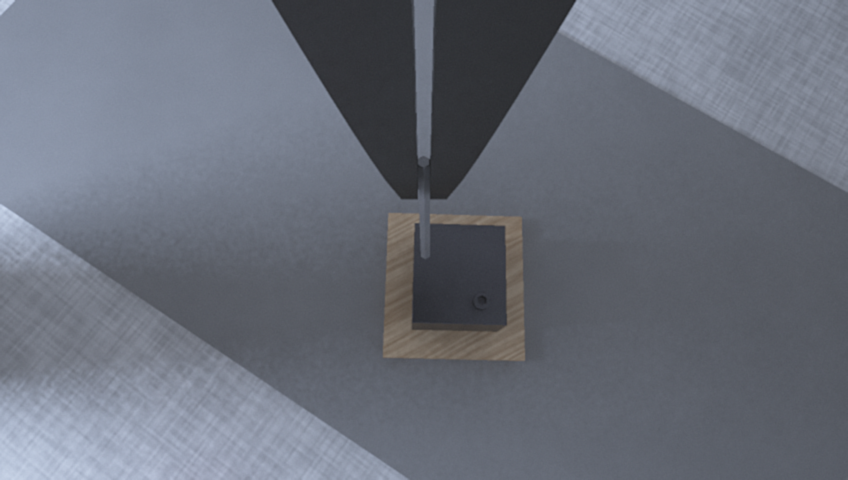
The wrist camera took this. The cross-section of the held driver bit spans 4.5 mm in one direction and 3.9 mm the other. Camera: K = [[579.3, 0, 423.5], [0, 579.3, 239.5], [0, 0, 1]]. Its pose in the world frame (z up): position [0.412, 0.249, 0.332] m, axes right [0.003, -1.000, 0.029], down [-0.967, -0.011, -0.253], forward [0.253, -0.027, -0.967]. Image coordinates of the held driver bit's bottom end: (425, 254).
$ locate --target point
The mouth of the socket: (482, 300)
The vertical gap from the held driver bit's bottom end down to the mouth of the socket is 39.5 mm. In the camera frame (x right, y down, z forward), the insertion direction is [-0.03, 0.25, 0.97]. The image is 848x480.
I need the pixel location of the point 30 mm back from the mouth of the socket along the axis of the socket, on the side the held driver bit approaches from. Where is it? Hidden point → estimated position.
(490, 289)
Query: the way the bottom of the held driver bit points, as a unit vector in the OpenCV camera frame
[0.01, 0.35, 0.94]
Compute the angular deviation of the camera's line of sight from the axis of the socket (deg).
11.4°
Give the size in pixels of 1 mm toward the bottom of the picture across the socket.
2.0
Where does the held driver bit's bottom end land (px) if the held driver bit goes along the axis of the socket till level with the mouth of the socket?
(422, 272)
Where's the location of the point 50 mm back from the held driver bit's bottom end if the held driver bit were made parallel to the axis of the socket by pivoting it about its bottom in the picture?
(429, 222)
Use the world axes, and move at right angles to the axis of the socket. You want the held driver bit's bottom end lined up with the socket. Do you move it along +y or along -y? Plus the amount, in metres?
-y, 0.0297 m
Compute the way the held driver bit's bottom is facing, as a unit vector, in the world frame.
[-0.11, -0.04, -0.99]
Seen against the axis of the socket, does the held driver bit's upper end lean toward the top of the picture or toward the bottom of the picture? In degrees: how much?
up, 6.1°
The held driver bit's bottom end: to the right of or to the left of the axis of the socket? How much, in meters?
left, 0.0296 m
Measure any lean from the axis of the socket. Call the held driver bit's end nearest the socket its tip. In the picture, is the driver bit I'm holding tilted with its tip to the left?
No
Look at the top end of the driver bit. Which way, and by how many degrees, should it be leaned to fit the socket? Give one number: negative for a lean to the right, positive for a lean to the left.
-2.2°
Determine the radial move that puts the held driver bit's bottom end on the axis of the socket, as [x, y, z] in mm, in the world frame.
[-13.9, -29.7, 0.0]
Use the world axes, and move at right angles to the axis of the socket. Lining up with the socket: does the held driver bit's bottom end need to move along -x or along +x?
-x
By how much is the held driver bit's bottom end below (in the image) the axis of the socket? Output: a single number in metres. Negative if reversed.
-0.0139
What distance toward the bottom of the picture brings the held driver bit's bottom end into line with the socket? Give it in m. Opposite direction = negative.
+0.0139
